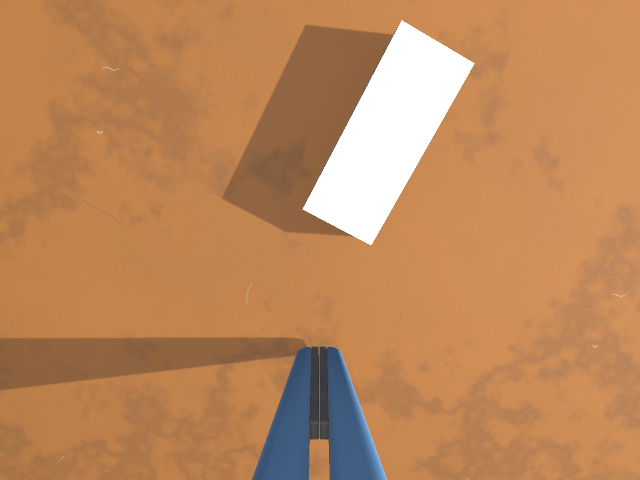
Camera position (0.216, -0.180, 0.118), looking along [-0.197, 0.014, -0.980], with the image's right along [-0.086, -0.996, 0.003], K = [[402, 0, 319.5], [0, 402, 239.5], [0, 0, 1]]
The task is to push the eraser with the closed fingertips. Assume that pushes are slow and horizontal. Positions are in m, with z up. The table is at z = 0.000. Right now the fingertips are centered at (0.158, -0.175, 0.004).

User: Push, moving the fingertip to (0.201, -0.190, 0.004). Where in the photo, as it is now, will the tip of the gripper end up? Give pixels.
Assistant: (355, 210)

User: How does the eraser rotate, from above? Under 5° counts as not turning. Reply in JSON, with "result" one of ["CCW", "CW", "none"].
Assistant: {"result": "none"}
